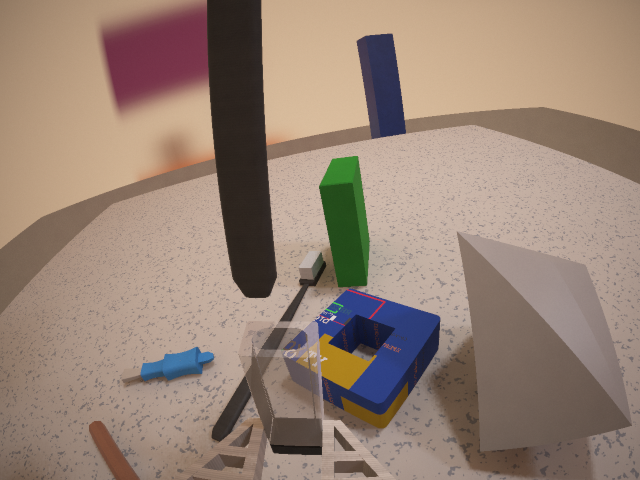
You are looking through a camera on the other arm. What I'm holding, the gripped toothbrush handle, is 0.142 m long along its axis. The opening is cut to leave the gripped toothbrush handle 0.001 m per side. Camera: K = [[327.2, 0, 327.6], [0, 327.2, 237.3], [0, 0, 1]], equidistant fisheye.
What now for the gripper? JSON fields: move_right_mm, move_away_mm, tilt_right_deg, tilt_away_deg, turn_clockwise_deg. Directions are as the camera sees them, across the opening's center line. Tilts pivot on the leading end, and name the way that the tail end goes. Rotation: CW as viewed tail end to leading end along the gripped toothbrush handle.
{"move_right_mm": 2.6, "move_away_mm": -7.0, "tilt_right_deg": -2, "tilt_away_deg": -3, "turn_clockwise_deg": 1}
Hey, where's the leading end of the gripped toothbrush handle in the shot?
[257, 294]
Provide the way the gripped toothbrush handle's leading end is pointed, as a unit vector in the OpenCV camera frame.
[0.01, 0.90, 0.43]
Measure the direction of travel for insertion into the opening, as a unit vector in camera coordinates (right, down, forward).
[0.03, 0.88, 0.47]
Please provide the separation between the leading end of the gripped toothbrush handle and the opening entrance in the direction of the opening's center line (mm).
5.6
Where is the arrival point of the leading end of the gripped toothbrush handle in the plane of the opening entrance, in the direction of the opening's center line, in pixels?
[261, 316]
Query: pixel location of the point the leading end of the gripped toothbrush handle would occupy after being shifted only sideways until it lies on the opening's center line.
[275, 315]
